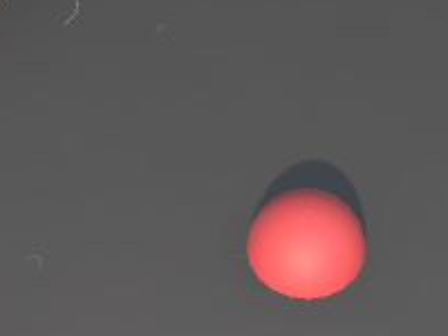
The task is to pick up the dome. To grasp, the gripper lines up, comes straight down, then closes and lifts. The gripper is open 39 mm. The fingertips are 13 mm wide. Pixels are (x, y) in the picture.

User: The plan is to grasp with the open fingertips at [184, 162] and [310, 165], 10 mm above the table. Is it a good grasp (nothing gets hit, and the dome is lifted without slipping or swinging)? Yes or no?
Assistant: No
